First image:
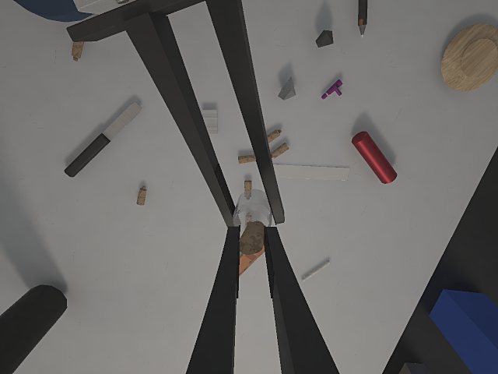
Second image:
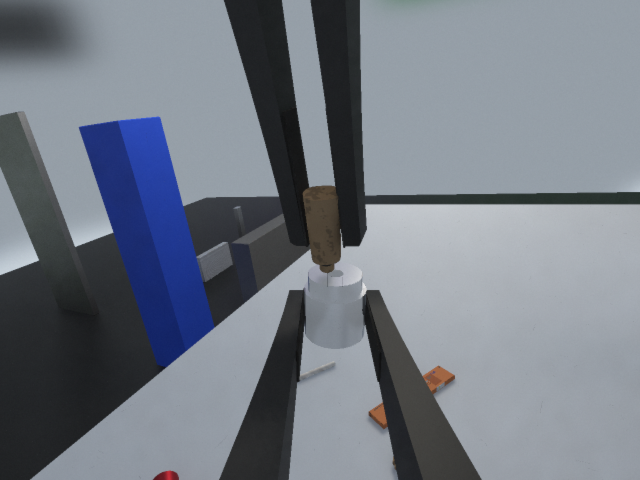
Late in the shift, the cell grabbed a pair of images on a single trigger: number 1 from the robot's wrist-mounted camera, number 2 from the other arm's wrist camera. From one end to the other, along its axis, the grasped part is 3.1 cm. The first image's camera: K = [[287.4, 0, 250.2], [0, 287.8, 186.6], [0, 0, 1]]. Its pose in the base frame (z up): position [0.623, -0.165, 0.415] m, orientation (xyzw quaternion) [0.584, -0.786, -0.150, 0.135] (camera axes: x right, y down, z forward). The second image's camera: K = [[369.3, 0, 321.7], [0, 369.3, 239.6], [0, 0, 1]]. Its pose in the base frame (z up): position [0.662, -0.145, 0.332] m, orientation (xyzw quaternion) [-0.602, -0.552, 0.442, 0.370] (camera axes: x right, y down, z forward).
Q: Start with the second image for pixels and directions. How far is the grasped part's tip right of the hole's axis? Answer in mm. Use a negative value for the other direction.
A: -3

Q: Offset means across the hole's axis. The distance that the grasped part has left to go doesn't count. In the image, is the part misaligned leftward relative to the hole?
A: Yes

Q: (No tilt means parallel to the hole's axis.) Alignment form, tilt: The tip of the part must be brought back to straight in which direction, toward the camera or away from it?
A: The tip must be brought back 16° toward the camera.

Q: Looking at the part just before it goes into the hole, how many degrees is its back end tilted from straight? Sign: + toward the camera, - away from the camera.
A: +16°

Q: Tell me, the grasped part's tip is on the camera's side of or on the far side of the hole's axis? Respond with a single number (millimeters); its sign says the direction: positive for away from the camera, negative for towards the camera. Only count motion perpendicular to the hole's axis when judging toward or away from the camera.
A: 0

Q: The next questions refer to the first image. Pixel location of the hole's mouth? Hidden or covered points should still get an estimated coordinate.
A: (251, 225)

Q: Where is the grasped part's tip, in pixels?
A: (256, 226)

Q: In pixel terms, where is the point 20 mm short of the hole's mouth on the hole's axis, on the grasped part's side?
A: (248, 246)

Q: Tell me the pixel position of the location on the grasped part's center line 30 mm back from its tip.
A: (250, 244)

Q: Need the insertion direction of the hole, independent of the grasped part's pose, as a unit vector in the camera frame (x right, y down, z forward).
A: [0.09, -0.41, 0.91]

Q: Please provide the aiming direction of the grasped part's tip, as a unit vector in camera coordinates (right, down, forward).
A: [0.10, -0.13, 0.99]

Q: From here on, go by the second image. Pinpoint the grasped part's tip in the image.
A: (327, 268)

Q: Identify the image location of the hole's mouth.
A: (335, 273)

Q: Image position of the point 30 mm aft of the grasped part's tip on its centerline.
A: (321, 194)

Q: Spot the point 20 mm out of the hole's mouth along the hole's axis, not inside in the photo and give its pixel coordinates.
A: (336, 219)

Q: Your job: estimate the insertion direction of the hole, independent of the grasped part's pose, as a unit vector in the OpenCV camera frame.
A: [0.00, 0.93, 0.36]

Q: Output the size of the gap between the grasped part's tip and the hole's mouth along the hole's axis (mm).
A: 2 mm

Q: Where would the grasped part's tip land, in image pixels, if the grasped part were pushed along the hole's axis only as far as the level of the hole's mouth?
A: (327, 273)

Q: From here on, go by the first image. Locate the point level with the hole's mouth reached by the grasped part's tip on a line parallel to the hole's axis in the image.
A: (256, 224)
